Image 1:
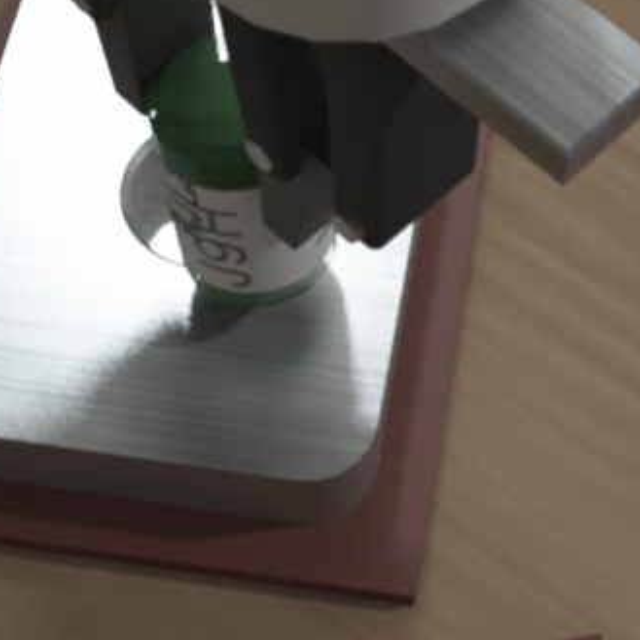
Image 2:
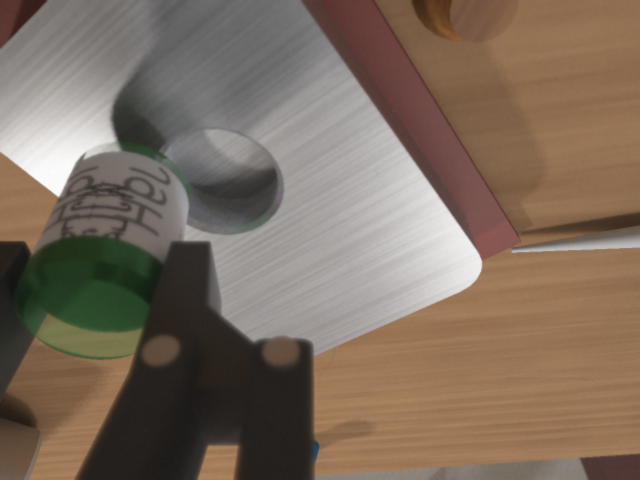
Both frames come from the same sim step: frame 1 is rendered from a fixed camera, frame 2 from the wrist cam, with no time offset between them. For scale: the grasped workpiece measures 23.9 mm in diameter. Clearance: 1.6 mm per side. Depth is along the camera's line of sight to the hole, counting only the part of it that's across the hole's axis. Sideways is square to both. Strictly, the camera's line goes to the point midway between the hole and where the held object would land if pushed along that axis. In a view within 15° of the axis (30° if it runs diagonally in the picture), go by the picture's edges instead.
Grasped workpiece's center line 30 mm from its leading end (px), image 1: (237, 121)
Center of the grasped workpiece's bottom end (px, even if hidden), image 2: (132, 185)
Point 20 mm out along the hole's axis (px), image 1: (203, 117)
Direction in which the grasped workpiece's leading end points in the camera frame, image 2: [-0.10, -0.66, 0.74]
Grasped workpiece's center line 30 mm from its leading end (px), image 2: (102, 289)
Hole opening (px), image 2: (218, 185)
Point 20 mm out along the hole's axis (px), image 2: (203, 242)

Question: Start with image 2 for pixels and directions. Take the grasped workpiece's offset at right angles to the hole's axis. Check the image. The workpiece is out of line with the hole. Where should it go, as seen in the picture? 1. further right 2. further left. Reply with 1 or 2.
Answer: 1
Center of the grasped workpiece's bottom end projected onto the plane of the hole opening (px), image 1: (262, 271)
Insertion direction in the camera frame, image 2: [0.00, -0.65, 0.76]
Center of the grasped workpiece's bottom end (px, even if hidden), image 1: (260, 248)
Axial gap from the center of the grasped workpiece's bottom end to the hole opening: 7.1 mm
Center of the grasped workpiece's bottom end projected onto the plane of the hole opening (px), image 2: (141, 167)
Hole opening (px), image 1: (212, 189)

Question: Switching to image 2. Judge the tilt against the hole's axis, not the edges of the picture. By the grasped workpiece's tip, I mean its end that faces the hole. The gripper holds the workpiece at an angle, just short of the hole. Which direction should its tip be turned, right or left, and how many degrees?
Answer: Right, 5 degrees

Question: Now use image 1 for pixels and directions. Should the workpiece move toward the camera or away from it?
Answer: away

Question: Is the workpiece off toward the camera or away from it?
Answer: toward
